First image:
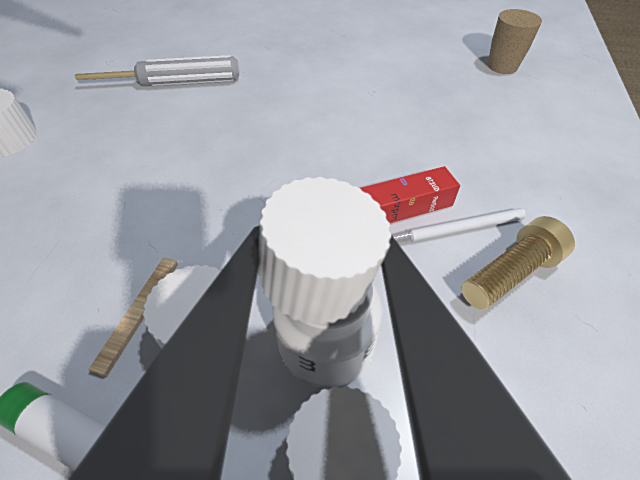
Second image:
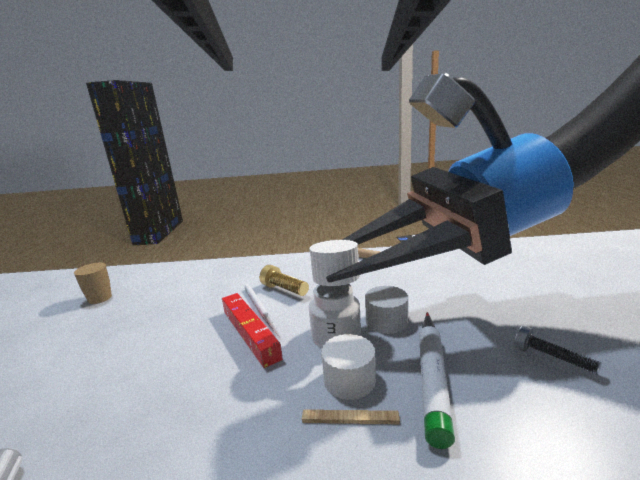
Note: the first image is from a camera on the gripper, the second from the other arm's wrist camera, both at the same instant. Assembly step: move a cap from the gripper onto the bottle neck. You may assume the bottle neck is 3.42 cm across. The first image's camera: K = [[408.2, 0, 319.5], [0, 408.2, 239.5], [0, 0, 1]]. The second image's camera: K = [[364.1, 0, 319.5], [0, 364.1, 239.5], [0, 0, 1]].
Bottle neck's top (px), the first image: (327,286)
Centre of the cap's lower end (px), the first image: (314,272)
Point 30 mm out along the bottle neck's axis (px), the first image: (329,236)
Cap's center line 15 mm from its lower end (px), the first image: (320,247)
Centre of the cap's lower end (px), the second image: (336,277)
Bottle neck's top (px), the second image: (332,289)
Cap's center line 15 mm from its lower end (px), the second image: (334,260)
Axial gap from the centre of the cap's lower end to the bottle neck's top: 13 mm
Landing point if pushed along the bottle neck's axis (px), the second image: (337,291)
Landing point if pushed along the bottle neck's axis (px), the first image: (314,292)

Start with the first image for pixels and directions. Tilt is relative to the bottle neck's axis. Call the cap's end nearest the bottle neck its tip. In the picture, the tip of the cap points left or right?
left

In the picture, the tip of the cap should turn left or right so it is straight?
right

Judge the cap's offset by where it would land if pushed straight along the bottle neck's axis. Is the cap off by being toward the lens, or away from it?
Toward the lens, 2 mm.

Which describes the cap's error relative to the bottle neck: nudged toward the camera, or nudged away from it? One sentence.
It's nudged toward the camera.

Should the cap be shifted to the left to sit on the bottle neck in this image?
No

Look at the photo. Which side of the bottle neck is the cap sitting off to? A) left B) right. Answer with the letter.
A
